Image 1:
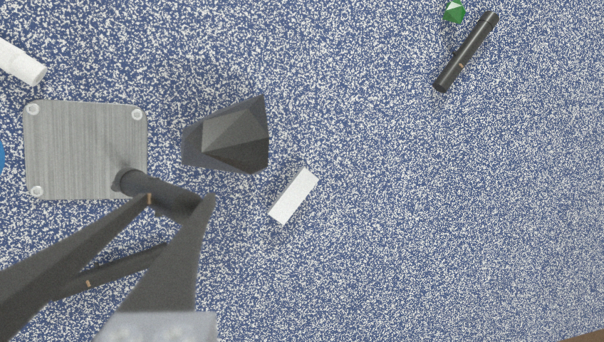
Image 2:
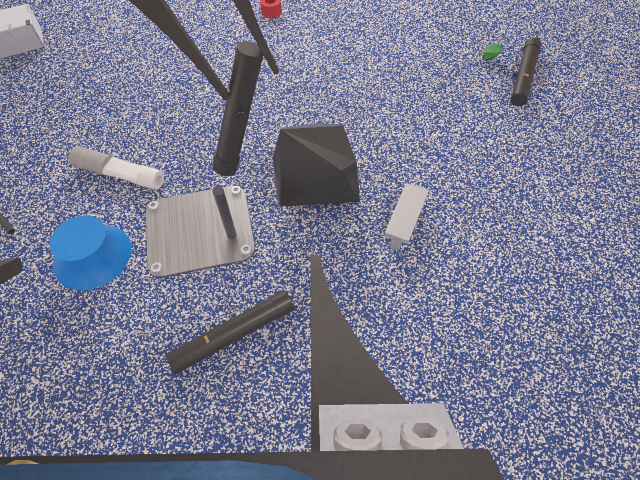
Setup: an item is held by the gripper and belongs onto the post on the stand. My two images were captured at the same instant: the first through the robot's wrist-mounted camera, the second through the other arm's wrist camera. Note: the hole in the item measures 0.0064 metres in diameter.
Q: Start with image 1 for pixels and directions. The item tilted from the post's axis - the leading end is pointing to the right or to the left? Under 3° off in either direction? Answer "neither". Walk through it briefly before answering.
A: Leading end at [128, 180]
50 mm back along its center line: [168, 199]
If it were straight, that would be at [117, 211]
The difference has a component of 51.7 px to the right
At about 3.02 px/mm, that's 51.7 / 3.02 = 17.1 mm
Its tail end leans asin(17.1 / 50) = 20° that way, so its leading end points to the left
Final answer: Left

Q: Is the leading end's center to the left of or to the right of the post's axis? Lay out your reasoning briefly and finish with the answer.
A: Leading end at [128, 180], post at [117, 186]
Gap along the axis ≈ 10.2 mm
Pushed straight on, it lands at [130, 176]
Its miss has a component of 14.2 px to the right
Scale that way ≈ 2.24 px/mm
Offset = 14.2 / 2.24 = 6.3 mm
Final answer: Right

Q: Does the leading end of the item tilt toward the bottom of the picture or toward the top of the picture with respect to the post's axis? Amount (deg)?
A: 2° down

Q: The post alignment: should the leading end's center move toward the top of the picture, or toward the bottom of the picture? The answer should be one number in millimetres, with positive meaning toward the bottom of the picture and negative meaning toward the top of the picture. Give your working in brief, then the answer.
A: Leading end at [128, 180], post at [117, 186]
Gap along the axis ≈ 10.2 mm
Pushed straight on, it lands at [130, 176]
Its miss has a component of 9.3 px toward the top of the picture
Scale that way ≈ 2.0 px/mm
Offset = 9.3 / 2.0 = 4.6 mm
Final answer: 4.6
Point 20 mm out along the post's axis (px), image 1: [112, 196]
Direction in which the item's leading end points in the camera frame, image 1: [-0.64, -0.12, 0.76]
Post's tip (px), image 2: [217, 190]
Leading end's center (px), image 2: [224, 168]
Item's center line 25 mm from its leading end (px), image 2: [233, 129]
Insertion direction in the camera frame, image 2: [0.02, 0.56, 0.83]
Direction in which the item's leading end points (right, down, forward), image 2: [-0.30, 0.64, 0.70]
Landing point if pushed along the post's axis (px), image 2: [228, 180]
